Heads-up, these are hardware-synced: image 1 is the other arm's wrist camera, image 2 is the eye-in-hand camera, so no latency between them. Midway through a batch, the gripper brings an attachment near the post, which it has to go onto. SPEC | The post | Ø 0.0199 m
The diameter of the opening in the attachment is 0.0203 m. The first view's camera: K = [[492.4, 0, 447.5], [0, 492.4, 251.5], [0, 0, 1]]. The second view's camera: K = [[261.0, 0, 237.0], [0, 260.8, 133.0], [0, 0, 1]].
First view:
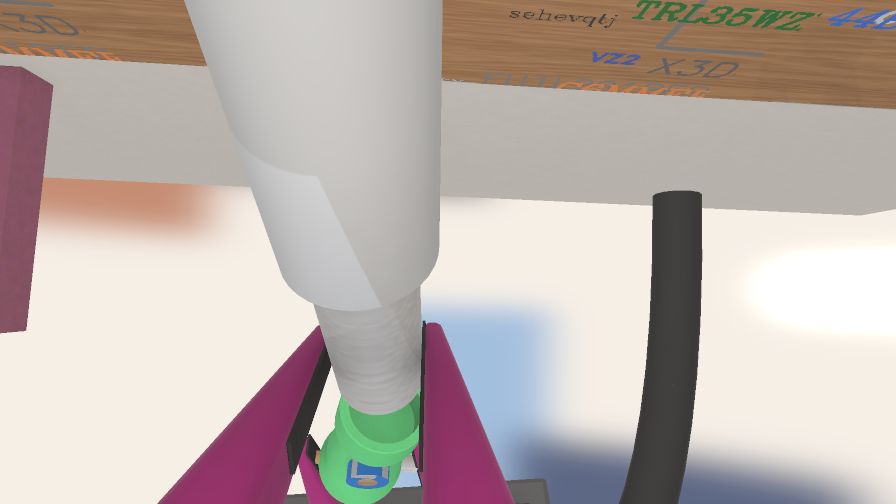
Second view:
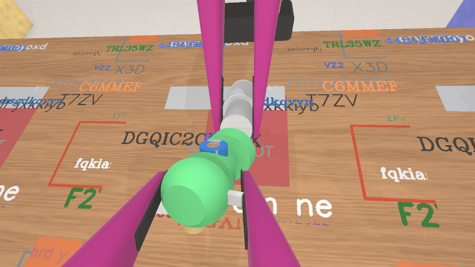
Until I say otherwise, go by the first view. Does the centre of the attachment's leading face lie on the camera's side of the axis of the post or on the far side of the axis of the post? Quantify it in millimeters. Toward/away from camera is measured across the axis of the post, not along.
3 mm to the far side
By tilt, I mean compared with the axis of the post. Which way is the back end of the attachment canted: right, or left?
It's canted left.
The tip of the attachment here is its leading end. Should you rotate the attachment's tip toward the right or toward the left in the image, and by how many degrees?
Toward the left, 15°
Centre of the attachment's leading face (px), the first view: (386, 406)
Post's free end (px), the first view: (380, 374)
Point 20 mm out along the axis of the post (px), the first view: (386, 411)
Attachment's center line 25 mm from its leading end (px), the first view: (370, 440)
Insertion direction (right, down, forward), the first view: [0.02, -0.67, -0.74]
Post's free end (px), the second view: (236, 130)
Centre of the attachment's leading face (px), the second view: (232, 150)
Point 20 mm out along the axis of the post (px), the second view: (233, 142)
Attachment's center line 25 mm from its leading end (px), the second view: (213, 171)
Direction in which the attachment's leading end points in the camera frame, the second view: [0.32, -0.33, 0.89]
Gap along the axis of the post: 24 mm
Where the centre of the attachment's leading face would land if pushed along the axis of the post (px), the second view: (235, 134)
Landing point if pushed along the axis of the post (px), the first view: (379, 362)
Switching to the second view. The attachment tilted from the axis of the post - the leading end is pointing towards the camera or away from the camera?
Towards
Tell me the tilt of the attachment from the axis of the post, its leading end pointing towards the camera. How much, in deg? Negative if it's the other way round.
3
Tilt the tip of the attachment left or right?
Left
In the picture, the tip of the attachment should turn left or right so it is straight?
left
